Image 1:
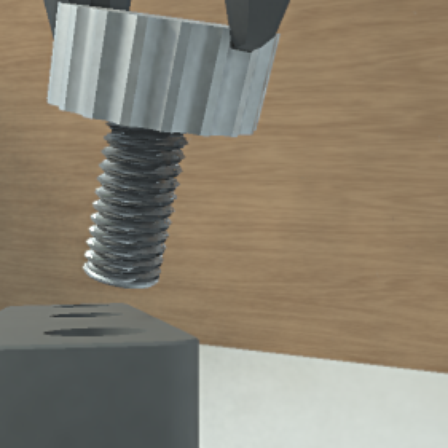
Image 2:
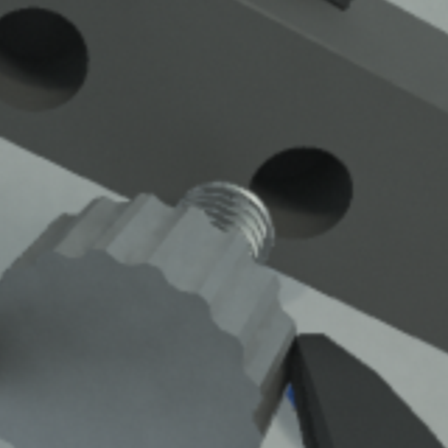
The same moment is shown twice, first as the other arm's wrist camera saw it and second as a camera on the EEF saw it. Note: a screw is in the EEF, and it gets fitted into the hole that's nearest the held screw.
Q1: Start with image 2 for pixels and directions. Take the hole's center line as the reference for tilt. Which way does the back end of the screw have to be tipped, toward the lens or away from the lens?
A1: Away from the lens
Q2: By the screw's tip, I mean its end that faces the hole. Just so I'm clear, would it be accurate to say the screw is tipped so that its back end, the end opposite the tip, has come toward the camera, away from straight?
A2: Yes
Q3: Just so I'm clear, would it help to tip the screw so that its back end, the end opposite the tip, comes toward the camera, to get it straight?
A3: No
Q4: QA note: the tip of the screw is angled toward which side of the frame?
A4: Right
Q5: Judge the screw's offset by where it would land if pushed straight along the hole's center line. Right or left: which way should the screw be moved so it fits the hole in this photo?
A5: right
